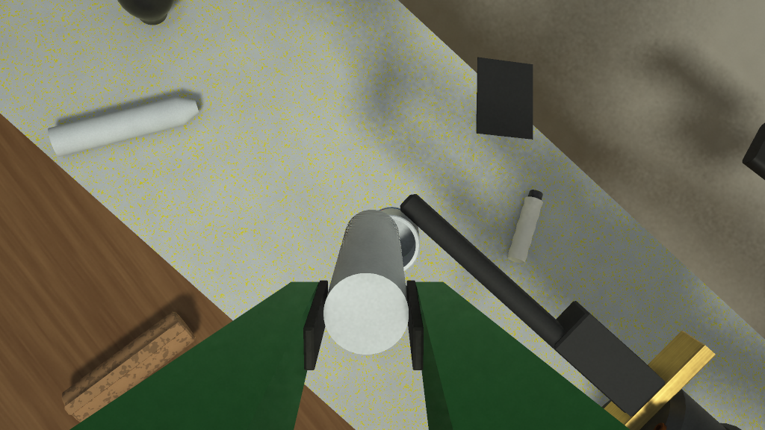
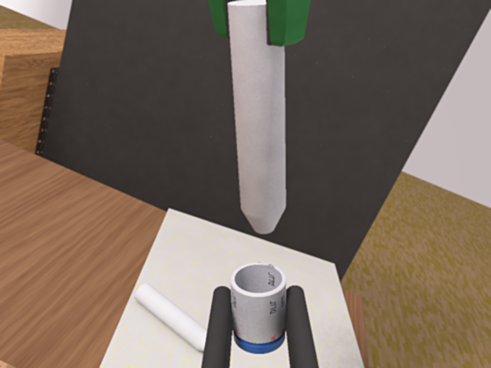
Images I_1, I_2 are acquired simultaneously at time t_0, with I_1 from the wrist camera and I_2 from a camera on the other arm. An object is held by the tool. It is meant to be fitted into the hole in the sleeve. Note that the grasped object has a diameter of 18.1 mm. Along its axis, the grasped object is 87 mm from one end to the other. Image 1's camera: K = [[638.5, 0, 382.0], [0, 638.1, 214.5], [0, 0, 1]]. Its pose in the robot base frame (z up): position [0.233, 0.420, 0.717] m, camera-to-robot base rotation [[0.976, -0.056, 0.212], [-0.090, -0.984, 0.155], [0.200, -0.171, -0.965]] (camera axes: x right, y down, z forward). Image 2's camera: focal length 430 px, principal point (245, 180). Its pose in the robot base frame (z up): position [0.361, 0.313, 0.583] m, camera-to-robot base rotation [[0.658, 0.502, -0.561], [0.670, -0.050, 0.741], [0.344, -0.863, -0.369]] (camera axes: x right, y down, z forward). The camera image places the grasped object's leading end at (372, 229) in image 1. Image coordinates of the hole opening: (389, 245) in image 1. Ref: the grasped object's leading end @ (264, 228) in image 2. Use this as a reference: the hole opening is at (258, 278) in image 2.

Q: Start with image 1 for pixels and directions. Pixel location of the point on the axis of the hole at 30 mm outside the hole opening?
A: (386, 259)
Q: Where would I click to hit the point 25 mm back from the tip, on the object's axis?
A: (371, 246)
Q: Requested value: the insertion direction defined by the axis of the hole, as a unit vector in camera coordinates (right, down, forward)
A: [0.04, -0.11, 0.99]
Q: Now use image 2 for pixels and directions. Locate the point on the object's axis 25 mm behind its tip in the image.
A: (262, 174)
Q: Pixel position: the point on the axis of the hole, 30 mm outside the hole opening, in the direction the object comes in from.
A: (257, 213)
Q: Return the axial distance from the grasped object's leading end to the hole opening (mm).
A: 18
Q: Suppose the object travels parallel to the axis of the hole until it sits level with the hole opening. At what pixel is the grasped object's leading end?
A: (264, 265)
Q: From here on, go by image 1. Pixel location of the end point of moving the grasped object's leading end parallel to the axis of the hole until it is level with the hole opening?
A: (375, 223)
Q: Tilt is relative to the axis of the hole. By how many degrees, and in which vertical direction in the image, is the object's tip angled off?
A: 4° up
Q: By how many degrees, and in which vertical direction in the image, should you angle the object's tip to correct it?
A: 4° down
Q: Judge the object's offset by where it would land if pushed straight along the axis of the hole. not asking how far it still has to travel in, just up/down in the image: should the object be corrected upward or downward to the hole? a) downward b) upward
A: a
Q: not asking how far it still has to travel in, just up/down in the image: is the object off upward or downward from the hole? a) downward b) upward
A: b
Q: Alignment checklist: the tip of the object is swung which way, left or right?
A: left
